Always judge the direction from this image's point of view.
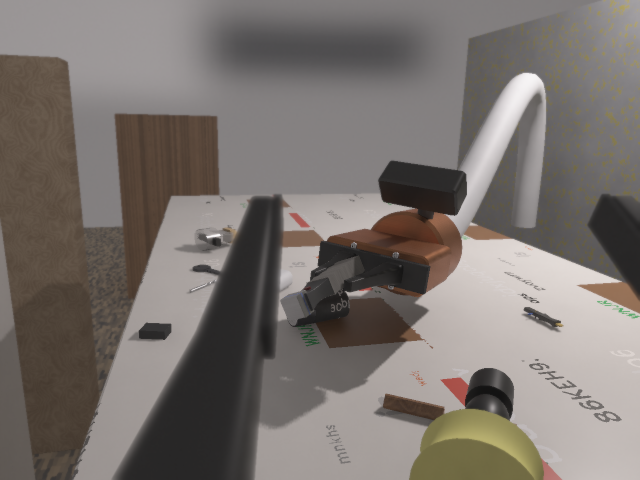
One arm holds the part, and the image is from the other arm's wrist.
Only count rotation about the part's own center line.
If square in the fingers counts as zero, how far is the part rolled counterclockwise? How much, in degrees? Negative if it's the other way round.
28
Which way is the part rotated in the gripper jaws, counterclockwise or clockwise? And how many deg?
28° counterclockwise
